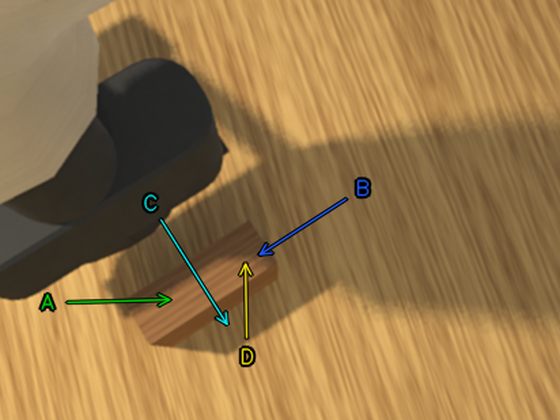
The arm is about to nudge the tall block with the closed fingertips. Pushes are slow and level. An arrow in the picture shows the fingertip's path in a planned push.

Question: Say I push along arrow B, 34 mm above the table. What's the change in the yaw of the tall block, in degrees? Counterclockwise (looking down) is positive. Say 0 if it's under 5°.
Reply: 0
